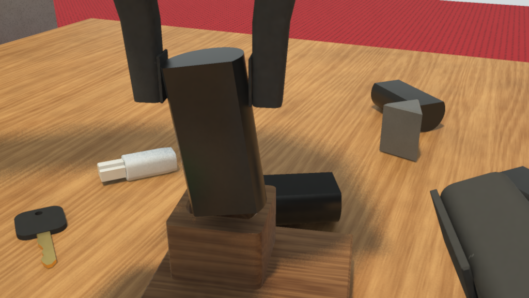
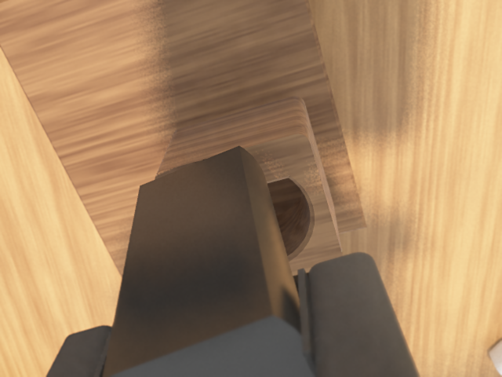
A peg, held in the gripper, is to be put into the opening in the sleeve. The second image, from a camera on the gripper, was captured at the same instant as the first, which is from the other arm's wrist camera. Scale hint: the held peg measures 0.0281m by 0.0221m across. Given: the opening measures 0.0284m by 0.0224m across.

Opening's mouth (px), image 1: [223, 204]
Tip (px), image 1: [229, 203]
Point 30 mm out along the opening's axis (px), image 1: [221, 136]
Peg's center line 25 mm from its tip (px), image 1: [218, 142]
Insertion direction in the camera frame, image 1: [0.00, 0.90, 0.43]
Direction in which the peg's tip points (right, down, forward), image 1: [0.14, 0.91, 0.40]
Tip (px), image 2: [204, 196]
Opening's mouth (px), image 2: [251, 220]
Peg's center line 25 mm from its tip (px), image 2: [206, 259]
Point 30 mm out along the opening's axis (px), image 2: [245, 301]
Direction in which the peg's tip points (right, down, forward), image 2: [-0.09, -0.44, 0.89]
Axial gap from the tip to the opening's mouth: 9 mm
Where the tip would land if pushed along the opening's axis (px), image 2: [208, 177]
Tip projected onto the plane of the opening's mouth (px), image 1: [230, 224]

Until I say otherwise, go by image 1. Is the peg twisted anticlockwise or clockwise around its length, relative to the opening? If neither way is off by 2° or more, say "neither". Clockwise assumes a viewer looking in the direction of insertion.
Anticlockwise

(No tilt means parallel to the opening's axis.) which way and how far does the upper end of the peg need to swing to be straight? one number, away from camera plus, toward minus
-2°

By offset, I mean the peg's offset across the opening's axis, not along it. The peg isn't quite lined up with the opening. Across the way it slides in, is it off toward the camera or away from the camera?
toward

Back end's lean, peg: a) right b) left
b

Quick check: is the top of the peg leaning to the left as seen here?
Yes.

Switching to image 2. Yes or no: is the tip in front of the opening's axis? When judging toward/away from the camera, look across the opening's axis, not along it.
Yes
